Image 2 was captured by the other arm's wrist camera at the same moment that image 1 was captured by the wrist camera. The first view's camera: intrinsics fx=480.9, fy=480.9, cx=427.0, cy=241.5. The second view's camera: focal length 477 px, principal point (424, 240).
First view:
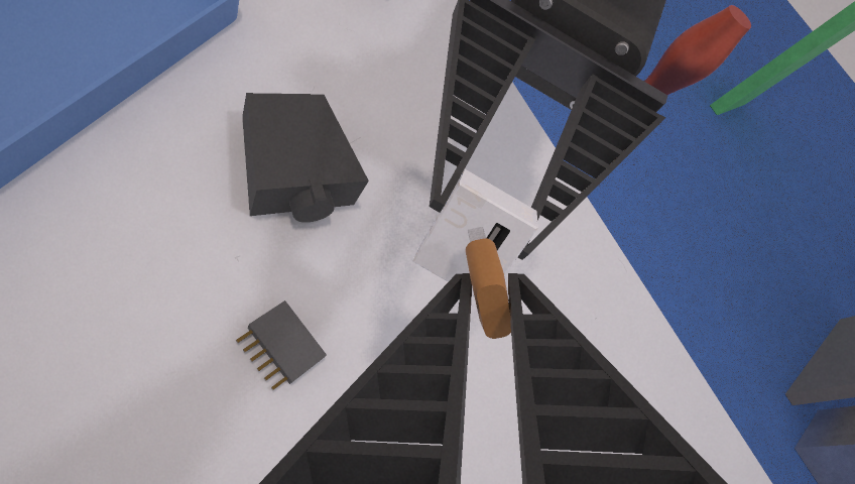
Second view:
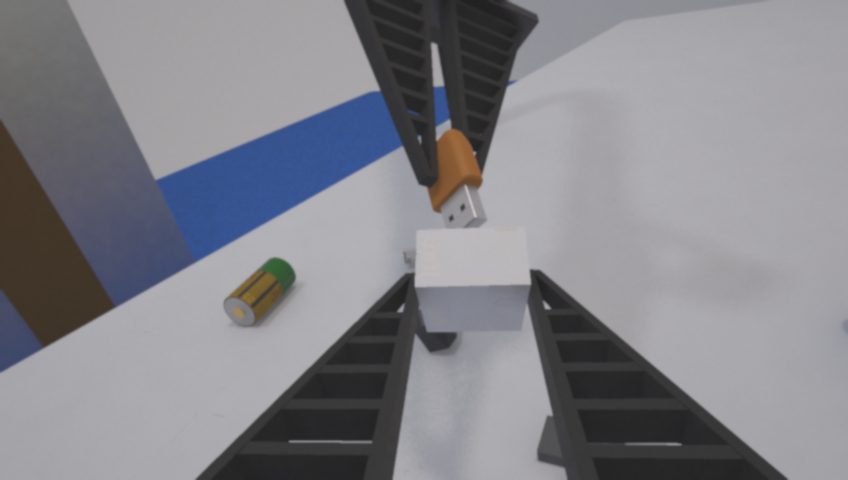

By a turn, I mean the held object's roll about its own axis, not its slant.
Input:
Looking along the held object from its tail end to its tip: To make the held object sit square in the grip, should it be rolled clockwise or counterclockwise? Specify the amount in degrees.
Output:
9° clockwise
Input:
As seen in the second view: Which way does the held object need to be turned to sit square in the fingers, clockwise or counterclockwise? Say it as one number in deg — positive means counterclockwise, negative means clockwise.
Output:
9
